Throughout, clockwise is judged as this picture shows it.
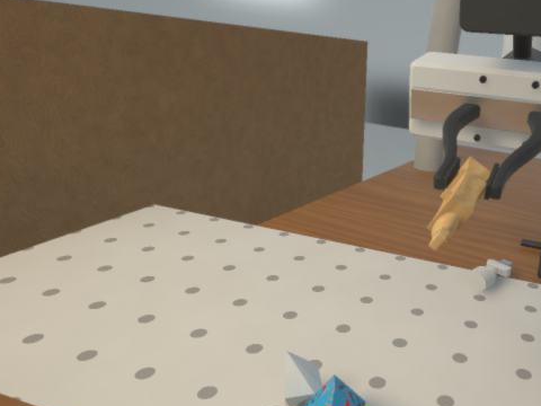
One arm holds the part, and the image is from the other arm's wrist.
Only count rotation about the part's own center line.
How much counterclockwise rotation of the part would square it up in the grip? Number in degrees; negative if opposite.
31
